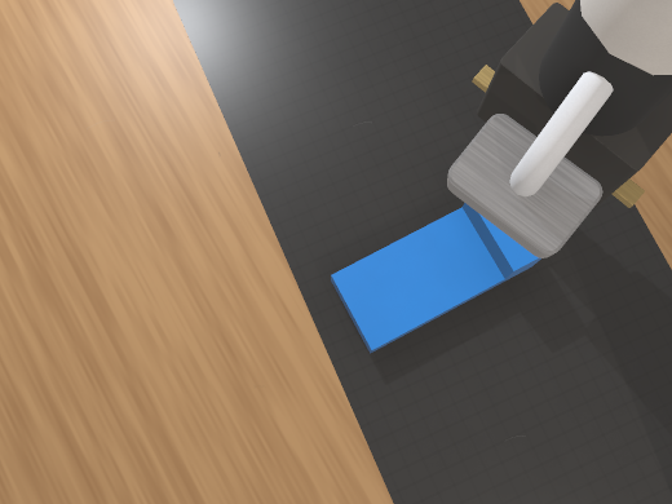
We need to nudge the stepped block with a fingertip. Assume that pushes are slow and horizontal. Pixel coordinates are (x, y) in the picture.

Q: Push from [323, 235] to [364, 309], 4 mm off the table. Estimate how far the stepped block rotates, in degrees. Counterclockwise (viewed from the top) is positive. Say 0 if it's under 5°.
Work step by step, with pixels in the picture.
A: In the picture, it goes mostly down.
The center of mass is at [448, 262].
The push's line passes left of the center of mass.
Pushing down, left of the center of mass, turns it counterclockwise.
Answer: 30
